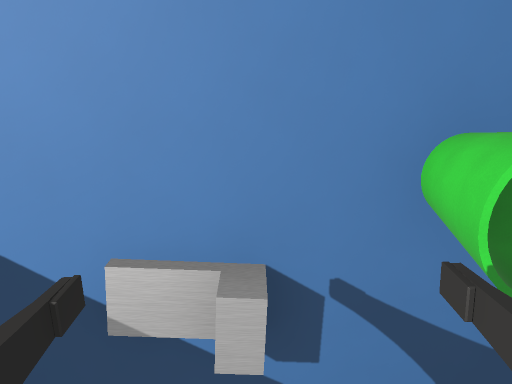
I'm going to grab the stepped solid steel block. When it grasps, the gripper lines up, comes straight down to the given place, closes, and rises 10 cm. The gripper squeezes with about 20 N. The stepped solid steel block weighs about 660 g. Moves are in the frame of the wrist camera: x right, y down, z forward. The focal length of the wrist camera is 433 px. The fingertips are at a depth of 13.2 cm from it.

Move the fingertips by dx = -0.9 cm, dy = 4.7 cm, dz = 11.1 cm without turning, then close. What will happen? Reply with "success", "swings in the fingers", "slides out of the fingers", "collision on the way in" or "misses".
success

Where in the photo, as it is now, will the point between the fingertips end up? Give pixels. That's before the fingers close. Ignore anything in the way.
(242, 325)

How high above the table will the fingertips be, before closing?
2.4 cm

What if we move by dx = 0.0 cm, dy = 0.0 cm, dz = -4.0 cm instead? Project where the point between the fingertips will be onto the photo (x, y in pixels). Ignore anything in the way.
(263, 323)

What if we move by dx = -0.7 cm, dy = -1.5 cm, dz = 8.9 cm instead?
(246, 218)

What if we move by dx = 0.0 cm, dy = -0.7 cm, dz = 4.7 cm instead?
(260, 242)

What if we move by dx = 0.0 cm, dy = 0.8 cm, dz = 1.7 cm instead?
(260, 297)

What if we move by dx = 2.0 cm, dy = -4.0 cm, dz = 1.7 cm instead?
(319, 156)

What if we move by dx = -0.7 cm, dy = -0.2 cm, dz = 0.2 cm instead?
(237, 274)

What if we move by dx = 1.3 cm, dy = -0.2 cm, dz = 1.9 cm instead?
(298, 266)
